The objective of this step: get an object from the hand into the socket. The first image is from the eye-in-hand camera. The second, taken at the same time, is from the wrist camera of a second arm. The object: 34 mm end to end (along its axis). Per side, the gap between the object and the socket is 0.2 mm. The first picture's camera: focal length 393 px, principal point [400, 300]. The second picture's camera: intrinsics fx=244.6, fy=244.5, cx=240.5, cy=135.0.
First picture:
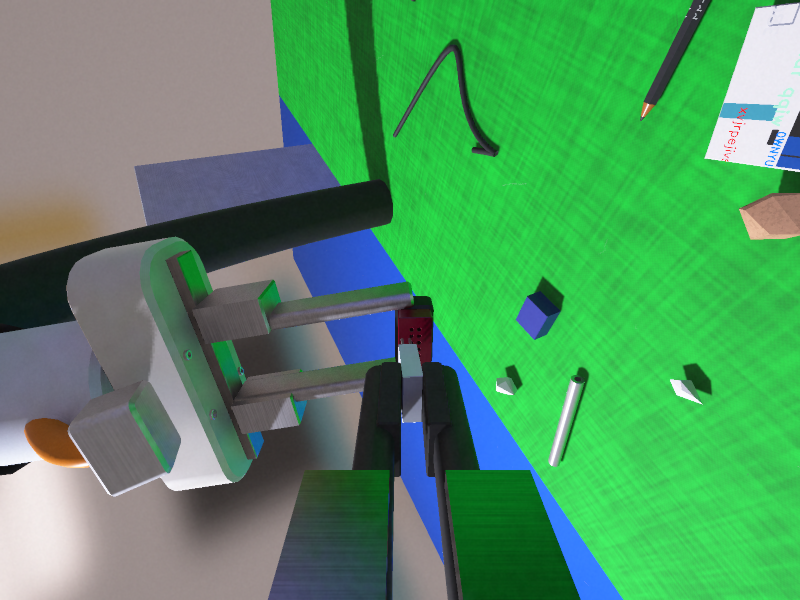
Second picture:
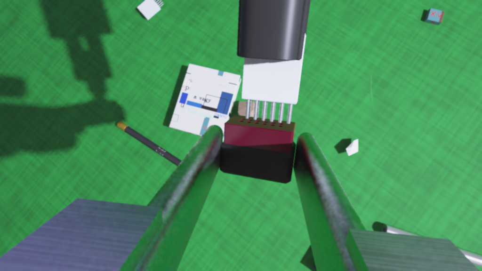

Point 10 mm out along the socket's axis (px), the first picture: [416, 356]
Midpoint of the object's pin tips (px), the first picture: [405, 355]
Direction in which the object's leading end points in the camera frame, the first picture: [-0.06, -0.38, 0.92]

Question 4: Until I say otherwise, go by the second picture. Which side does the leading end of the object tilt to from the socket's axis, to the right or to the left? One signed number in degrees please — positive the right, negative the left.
0
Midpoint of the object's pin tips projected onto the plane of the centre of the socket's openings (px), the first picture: [405, 352]
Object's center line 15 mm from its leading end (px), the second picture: [271, 84]

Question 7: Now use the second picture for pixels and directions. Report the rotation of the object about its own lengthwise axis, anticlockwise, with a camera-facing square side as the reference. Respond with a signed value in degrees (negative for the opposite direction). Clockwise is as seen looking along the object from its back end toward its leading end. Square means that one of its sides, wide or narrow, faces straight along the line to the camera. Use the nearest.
-8
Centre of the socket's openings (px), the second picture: [261, 122]
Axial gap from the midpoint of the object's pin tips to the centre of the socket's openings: 0.29 cm

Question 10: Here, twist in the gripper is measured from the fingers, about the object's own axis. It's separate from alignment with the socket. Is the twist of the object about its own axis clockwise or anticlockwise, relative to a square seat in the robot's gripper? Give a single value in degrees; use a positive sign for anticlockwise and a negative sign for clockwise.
0
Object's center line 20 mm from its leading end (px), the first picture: [409, 379]
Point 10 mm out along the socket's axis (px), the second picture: [262, 100]
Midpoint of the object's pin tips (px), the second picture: [267, 119]

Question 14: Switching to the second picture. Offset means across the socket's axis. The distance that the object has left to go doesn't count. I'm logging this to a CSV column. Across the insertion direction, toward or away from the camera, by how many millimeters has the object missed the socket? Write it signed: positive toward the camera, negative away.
5.1
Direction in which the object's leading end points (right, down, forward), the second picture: [-0.06, 0.95, 0.29]
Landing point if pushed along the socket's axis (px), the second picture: [267, 126]
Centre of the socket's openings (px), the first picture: [415, 346]

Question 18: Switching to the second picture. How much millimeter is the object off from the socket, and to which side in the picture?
2.9 mm to the right

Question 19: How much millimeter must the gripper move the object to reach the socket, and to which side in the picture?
2.9 mm to the left
